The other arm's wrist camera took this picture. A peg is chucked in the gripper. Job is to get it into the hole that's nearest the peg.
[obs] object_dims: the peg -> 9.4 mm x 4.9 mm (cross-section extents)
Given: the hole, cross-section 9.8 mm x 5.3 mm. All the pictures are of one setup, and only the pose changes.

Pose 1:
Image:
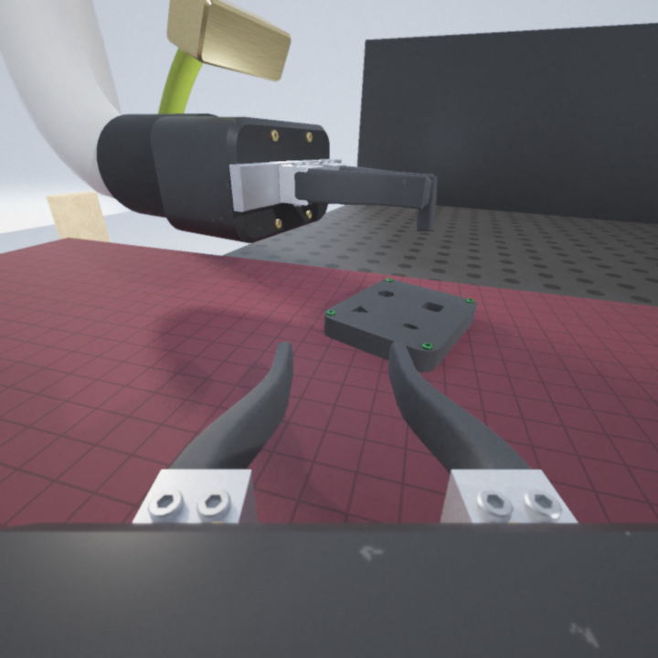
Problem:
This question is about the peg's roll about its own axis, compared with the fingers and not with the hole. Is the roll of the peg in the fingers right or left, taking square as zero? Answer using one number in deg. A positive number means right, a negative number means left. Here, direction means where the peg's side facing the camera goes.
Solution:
-17

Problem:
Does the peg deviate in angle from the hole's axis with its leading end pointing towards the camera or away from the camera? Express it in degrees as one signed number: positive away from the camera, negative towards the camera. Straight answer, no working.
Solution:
-9

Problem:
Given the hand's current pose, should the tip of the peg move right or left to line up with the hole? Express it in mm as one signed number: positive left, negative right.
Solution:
-0.5

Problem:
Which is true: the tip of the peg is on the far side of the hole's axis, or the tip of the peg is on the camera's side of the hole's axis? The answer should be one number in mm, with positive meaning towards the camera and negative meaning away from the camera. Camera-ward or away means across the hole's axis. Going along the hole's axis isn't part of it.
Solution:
4.7

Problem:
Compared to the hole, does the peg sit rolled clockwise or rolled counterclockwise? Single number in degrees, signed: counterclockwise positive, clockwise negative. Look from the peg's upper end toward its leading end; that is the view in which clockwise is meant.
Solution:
-9

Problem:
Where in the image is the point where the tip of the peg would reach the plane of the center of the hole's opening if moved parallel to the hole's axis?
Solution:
(409, 329)

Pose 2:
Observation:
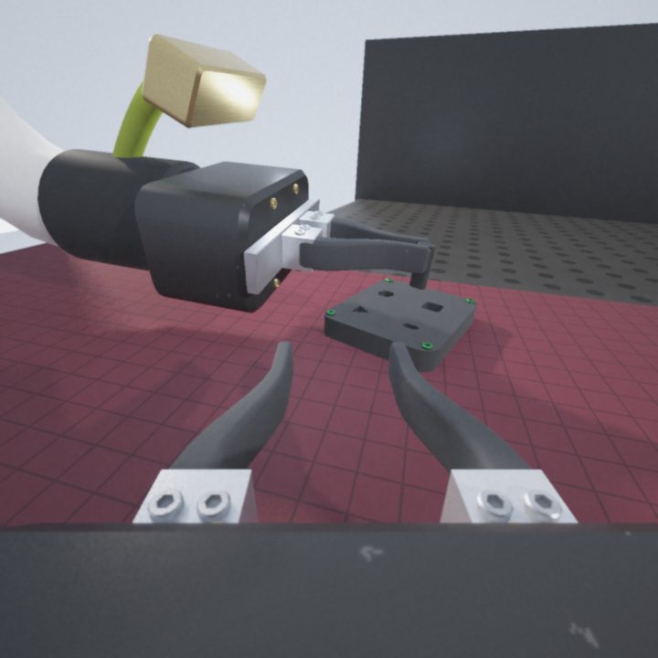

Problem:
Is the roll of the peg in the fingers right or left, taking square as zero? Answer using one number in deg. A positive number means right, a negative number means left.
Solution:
-22

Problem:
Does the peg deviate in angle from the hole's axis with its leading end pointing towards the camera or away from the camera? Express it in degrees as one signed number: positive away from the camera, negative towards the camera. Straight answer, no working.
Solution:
6

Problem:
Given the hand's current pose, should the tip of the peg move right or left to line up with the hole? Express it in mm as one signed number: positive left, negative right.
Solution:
0.2

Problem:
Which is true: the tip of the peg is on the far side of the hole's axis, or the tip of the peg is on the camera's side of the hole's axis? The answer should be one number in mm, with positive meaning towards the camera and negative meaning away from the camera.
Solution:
0.0

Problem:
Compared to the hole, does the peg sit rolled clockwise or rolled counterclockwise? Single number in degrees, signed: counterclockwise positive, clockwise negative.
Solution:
0

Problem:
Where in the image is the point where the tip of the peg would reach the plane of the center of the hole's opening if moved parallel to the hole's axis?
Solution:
(410, 326)

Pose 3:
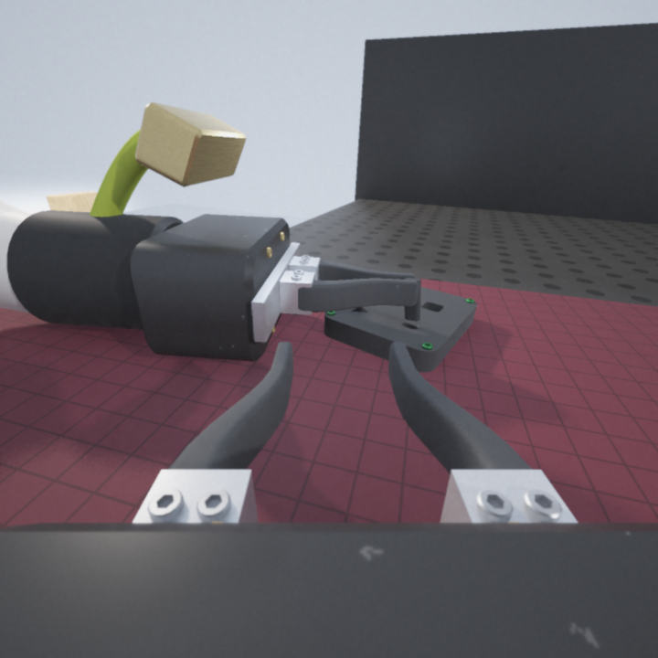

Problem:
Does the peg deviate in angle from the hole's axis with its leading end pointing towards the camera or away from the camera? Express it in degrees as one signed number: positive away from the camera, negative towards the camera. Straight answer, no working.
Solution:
3

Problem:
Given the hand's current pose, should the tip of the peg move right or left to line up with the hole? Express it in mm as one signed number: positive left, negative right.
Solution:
0.3

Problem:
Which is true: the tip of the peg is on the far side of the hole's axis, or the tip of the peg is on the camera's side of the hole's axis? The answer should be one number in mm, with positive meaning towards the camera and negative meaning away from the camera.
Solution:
-1.6

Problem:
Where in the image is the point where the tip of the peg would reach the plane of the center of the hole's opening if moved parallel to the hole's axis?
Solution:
(411, 324)

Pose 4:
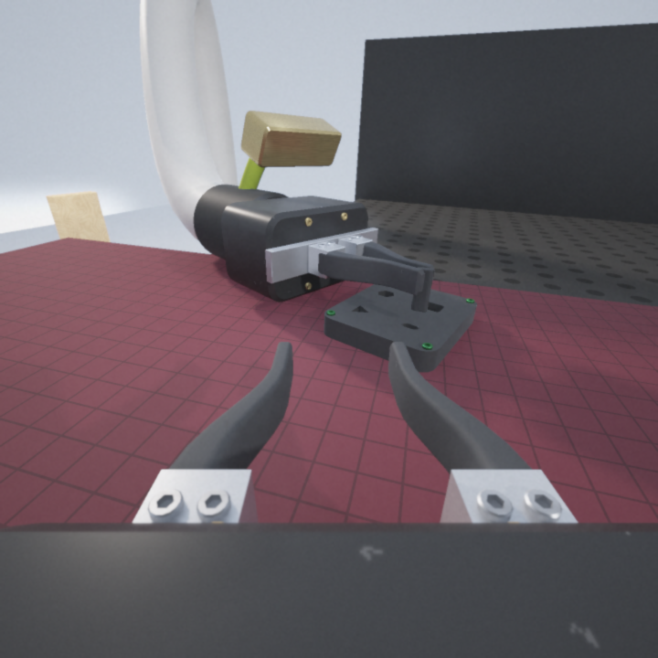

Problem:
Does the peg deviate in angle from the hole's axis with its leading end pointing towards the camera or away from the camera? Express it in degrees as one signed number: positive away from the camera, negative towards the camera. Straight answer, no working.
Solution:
-4

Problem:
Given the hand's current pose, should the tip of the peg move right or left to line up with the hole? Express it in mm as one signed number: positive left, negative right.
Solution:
3.2

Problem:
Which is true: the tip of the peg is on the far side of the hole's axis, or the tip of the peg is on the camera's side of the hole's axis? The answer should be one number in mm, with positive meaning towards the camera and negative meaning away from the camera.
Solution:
-3.1

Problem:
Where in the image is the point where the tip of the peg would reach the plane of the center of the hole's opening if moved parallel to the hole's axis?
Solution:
(416, 324)

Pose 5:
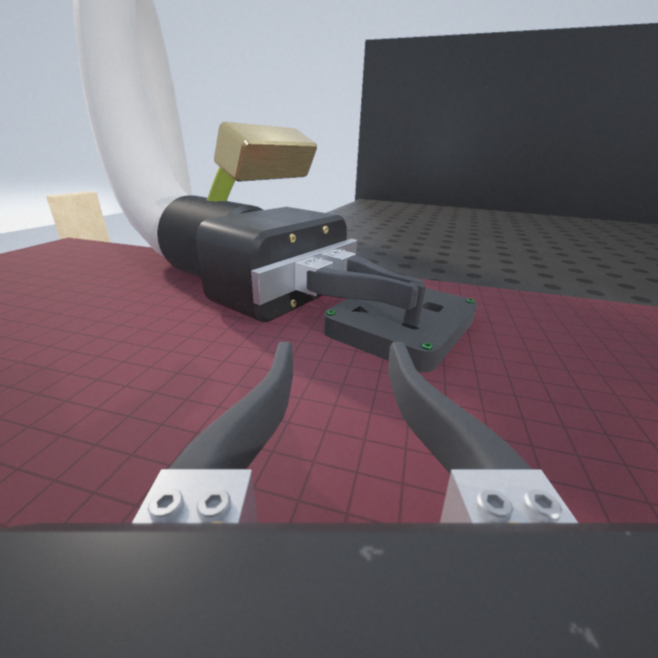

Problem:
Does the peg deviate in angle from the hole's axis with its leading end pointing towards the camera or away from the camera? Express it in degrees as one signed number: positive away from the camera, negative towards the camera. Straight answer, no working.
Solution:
0

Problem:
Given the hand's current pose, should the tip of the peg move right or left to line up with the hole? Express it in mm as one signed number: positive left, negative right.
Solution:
0.0

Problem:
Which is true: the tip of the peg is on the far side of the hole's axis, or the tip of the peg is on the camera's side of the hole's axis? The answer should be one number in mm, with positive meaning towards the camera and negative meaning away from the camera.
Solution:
0.0

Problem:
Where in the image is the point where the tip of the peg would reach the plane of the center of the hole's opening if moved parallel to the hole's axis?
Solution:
(410, 326)

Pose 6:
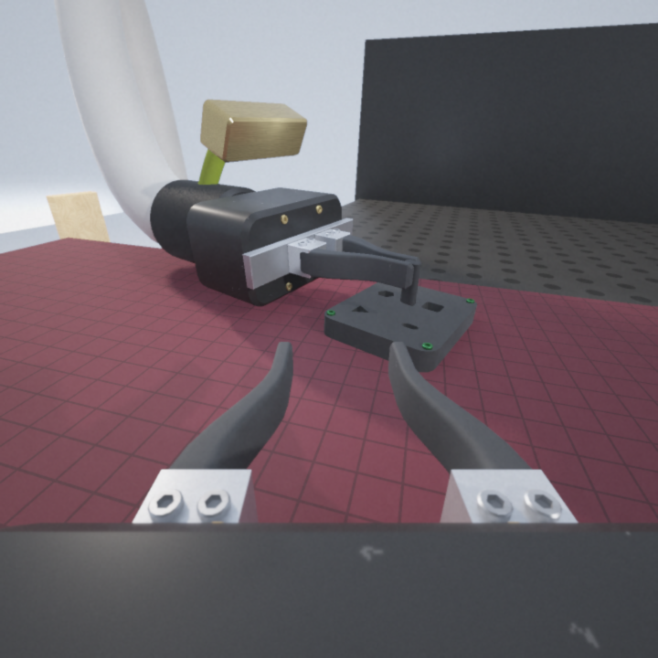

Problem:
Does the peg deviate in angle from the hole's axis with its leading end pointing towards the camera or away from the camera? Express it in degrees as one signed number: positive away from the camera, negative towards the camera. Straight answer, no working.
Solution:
3

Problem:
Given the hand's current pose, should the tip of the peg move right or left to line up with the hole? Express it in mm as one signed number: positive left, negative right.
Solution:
-3.7

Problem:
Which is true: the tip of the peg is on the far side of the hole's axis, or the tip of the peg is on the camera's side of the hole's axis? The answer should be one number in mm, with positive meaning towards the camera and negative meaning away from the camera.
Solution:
-1.3

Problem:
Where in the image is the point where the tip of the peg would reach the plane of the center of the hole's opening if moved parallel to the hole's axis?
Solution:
(404, 324)

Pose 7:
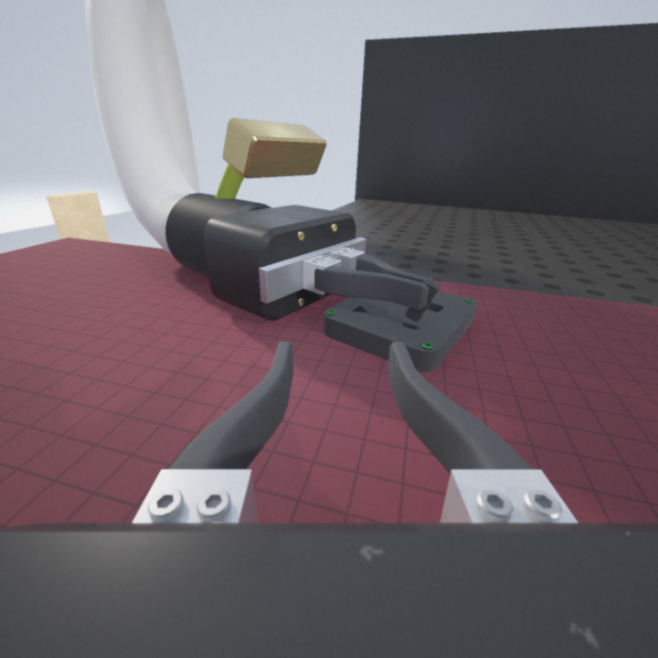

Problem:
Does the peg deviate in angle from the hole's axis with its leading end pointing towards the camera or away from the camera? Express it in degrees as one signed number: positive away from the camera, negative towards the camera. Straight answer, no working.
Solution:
8

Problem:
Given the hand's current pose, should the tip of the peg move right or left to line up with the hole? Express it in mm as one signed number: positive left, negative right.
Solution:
-0.2

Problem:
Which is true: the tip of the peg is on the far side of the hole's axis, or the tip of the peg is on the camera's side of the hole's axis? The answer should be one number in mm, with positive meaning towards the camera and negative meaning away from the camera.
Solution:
-0.1

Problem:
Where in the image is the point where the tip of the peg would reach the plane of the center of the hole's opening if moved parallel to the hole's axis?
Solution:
(410, 325)

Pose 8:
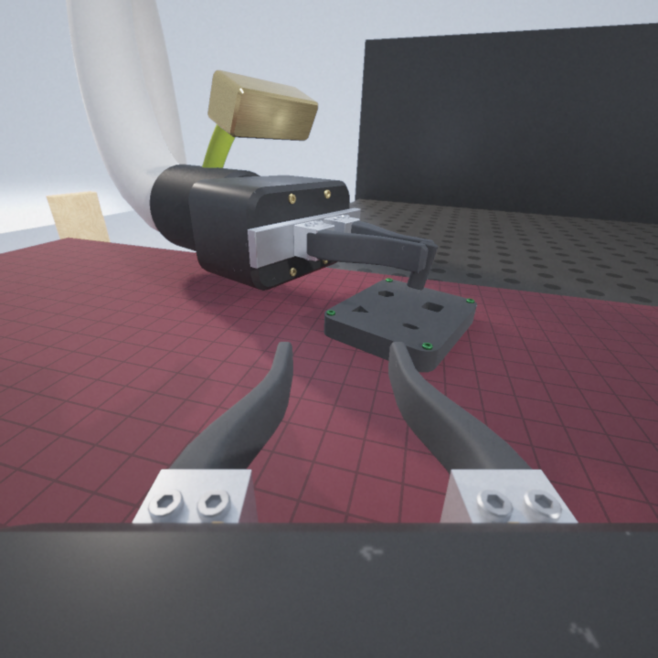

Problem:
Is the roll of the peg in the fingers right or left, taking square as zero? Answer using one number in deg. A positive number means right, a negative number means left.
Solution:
22

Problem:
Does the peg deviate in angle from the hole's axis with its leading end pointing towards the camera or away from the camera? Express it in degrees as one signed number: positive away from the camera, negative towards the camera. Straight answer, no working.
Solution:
1

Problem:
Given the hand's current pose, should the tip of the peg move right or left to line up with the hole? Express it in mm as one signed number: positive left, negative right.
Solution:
-1.1

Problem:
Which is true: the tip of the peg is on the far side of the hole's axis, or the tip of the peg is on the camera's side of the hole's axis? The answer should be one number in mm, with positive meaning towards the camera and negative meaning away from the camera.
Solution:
2.8

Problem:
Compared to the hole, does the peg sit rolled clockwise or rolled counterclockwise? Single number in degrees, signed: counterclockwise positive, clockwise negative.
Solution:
22

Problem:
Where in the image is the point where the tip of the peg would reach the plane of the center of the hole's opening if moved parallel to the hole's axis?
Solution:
(408, 327)
